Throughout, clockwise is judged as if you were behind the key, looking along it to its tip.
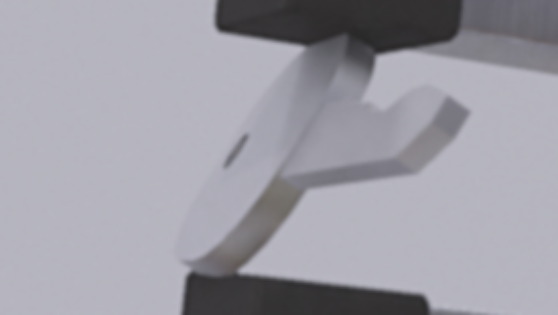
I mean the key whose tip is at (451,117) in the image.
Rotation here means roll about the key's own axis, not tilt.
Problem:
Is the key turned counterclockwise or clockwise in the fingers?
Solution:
Counterclockwise
